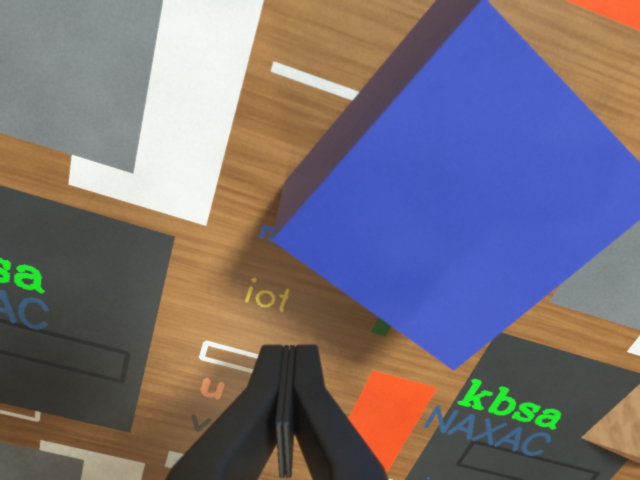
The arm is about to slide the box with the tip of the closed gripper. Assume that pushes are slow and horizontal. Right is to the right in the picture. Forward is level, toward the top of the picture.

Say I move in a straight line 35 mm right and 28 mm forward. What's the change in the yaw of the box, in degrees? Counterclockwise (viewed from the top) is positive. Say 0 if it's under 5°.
14

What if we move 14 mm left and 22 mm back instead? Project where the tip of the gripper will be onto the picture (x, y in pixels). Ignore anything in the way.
(249, 424)

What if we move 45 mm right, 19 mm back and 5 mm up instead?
(441, 429)
